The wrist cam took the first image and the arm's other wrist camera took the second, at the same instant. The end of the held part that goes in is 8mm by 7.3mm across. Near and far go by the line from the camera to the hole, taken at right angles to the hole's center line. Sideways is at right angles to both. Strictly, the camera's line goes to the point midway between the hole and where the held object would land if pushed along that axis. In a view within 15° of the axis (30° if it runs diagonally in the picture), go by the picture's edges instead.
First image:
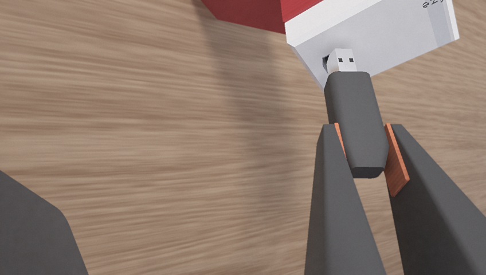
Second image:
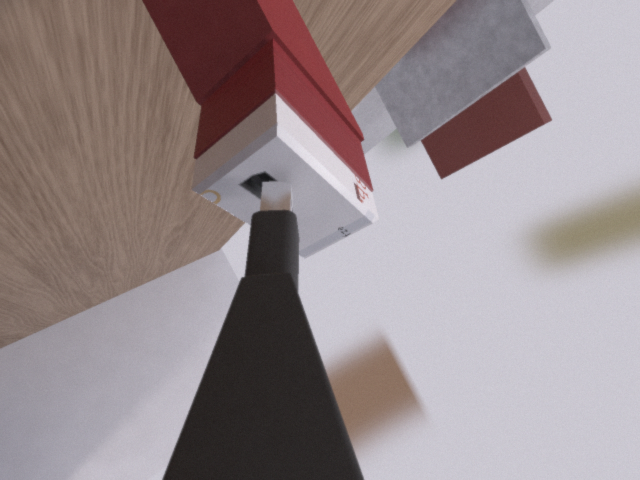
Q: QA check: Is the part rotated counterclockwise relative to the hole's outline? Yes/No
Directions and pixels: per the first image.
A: No

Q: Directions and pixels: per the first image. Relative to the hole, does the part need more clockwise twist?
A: No.

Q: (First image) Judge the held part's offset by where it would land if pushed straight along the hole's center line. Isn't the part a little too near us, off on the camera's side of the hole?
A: Yes

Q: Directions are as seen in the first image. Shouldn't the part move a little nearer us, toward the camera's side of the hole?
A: No

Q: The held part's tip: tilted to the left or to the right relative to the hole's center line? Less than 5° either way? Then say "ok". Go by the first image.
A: ok

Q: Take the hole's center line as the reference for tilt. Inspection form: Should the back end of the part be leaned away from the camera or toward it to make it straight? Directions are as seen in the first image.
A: The back end should be leaned 4° toward the camera.
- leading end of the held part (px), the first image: (340, 56)
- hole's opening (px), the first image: (335, 61)
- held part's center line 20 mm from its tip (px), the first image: (350, 101)
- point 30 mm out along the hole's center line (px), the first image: (352, 125)
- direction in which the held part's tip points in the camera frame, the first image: [0.02, -0.84, 0.54]
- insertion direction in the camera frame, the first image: [0.01, -0.79, 0.61]
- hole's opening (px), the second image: (262, 185)
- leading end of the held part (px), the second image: (278, 191)
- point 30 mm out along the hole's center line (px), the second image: (263, 281)
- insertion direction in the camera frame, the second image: [-0.11, -0.82, 0.57]
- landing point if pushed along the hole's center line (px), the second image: (278, 184)
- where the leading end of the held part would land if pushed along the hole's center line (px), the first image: (339, 51)

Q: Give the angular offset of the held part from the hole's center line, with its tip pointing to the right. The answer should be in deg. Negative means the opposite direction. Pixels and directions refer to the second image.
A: 5

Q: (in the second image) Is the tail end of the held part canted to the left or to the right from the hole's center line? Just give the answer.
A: left
